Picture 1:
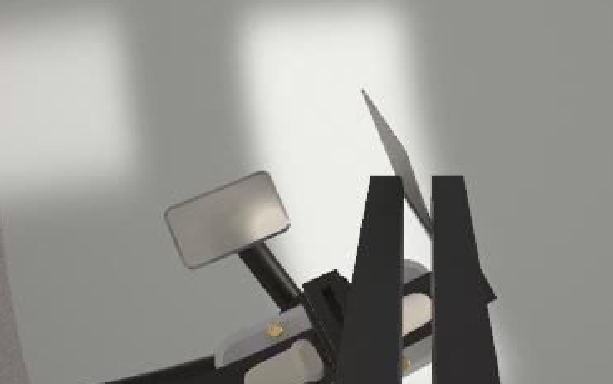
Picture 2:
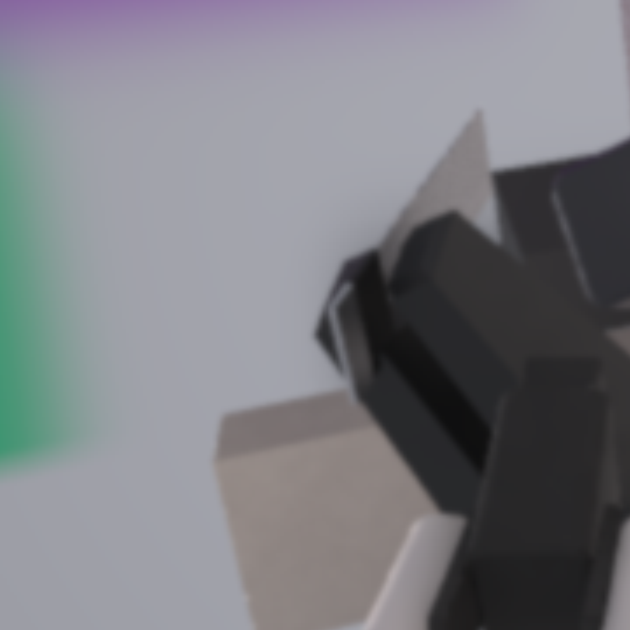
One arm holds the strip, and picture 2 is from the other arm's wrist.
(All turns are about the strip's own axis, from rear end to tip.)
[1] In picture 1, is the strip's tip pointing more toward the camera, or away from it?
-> Away
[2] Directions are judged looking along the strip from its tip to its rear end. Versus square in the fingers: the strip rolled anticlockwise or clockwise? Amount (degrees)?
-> 30° clockwise
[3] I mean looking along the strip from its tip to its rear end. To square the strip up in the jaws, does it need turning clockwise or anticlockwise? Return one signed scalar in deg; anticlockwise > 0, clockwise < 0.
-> 30
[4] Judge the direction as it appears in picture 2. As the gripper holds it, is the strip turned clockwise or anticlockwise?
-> Clockwise
